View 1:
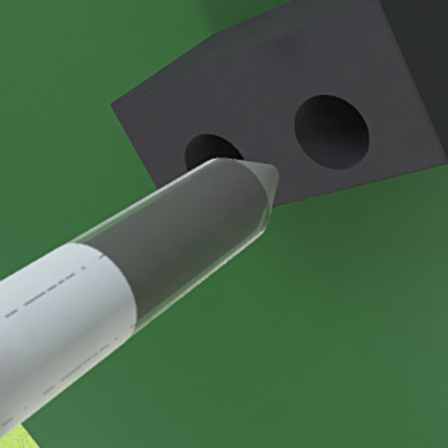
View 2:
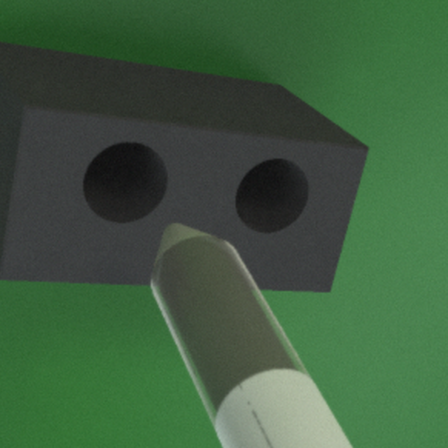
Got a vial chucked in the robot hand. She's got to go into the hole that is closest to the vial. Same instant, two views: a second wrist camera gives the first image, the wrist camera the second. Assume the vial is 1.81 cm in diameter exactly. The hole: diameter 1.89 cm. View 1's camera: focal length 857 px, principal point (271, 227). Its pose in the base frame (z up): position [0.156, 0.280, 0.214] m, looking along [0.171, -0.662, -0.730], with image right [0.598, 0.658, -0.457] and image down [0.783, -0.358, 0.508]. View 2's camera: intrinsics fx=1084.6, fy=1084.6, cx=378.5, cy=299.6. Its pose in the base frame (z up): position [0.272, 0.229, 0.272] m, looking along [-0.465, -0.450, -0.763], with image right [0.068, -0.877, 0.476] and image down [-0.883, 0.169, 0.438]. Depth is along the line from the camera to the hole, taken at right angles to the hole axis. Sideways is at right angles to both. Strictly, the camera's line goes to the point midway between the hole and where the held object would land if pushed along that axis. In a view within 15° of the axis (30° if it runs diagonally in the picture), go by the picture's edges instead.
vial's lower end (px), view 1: (269, 174)
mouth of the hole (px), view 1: (331, 133)
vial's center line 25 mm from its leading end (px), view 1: (205, 218)
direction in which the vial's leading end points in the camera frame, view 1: [0.49, -0.38, 0.79]
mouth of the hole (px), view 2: (126, 183)
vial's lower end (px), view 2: (174, 232)
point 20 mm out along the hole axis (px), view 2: (155, 218)
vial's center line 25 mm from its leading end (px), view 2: (209, 300)
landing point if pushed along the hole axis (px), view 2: (140, 193)
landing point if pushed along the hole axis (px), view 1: (314, 129)
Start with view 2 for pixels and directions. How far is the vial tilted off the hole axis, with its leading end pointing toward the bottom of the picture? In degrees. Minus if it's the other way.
-7
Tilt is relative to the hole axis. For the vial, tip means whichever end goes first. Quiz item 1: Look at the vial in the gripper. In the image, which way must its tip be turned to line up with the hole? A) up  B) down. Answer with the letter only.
B
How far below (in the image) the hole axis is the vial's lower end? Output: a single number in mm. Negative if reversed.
3.0
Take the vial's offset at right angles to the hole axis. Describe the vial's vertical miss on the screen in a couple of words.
Too far down
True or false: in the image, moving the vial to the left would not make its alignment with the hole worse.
True
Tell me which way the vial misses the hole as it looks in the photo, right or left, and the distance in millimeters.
Right, 3.0 millimeters
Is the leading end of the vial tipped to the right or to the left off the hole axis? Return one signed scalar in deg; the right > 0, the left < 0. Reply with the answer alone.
4
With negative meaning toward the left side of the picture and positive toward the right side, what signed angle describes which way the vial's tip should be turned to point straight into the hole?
-4°
